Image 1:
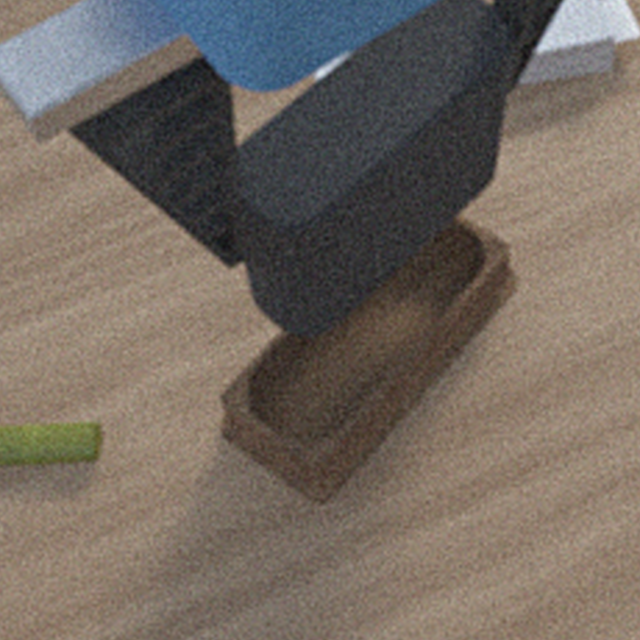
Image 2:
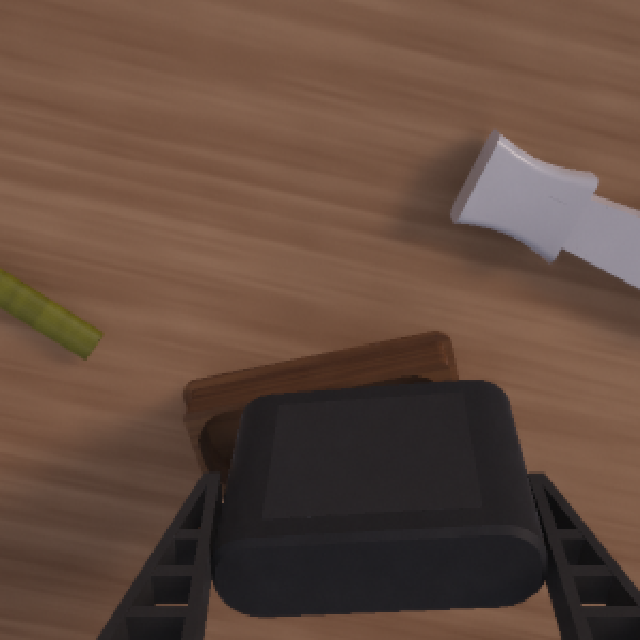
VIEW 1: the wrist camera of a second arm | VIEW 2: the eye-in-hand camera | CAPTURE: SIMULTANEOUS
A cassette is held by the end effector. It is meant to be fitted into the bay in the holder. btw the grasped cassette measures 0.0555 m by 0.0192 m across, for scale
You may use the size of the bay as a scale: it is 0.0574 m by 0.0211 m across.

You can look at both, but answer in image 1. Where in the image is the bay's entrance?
(369, 320)
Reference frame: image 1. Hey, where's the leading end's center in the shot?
(376, 226)
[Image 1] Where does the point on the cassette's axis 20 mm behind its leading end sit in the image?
(375, 169)
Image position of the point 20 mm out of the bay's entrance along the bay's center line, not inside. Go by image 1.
(361, 259)
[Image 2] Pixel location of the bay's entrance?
(324, 434)
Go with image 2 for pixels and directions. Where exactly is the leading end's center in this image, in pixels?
(374, 420)
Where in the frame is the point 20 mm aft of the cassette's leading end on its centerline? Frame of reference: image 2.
(375, 488)
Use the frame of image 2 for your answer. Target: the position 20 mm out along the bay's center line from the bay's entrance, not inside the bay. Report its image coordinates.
(324, 488)
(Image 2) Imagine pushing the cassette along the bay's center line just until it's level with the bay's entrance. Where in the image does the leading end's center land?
(372, 395)
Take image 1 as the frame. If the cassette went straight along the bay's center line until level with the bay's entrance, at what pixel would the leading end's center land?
(380, 258)
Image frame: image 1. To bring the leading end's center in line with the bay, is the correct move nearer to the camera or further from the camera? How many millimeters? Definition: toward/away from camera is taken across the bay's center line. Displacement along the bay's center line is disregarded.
Nearer, 14.0 mm
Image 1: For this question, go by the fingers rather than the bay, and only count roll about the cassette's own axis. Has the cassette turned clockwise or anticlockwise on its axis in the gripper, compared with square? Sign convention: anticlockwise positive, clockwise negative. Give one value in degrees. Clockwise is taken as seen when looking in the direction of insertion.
7.4
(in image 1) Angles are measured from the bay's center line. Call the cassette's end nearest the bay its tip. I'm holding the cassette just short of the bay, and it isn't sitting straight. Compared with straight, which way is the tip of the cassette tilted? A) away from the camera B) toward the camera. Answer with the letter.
A
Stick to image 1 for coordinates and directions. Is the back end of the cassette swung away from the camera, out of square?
No
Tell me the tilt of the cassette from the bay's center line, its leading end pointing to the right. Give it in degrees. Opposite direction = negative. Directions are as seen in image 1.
-2.2
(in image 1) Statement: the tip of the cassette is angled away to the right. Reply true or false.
false
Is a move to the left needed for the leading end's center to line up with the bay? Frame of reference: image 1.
Yes
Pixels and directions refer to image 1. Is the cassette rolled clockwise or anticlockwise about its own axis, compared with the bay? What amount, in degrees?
Clockwise, 6.1 deg
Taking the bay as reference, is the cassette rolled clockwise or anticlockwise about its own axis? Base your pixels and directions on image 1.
Clockwise
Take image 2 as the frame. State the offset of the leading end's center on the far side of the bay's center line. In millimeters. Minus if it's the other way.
-9.6
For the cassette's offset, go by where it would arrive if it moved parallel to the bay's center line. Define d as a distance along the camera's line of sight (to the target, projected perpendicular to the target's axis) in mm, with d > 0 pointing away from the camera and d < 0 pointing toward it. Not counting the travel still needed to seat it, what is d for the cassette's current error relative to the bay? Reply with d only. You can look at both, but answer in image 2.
-9.6
